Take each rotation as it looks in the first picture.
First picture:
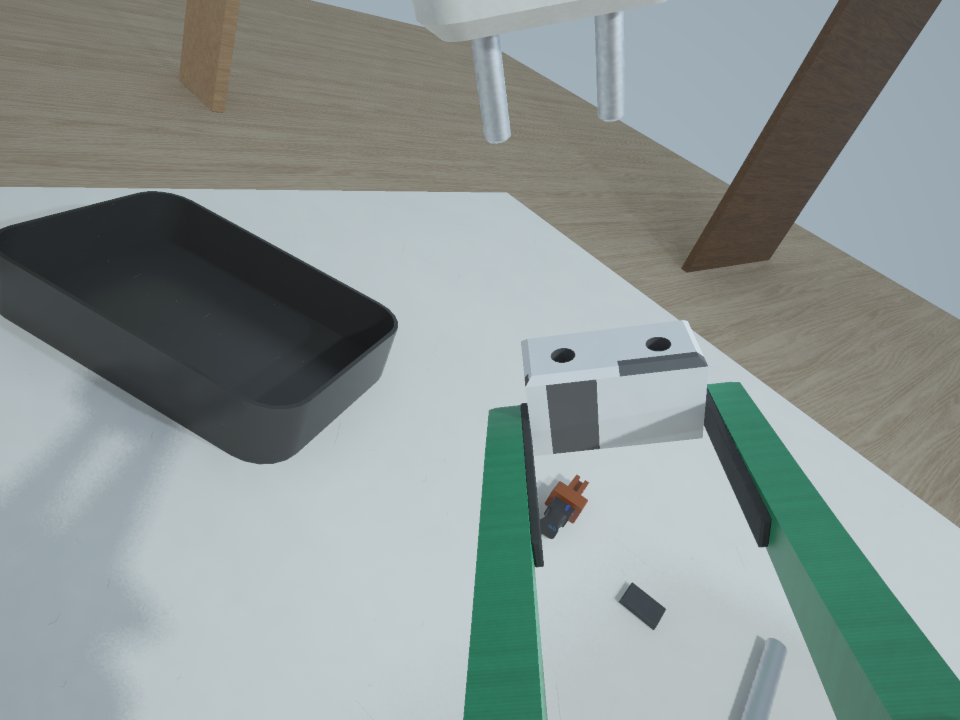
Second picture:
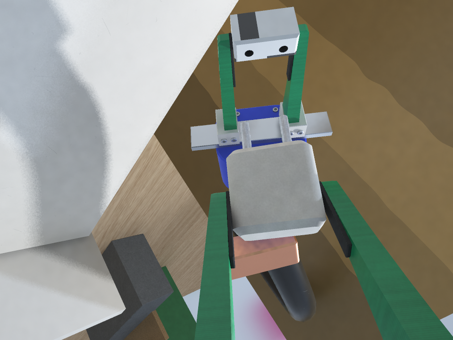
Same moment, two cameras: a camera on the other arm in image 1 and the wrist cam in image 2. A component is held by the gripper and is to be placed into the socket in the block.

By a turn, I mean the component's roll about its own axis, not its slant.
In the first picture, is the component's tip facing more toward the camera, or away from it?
Away
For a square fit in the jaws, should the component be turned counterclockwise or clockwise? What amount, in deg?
Clockwise, 6 deg
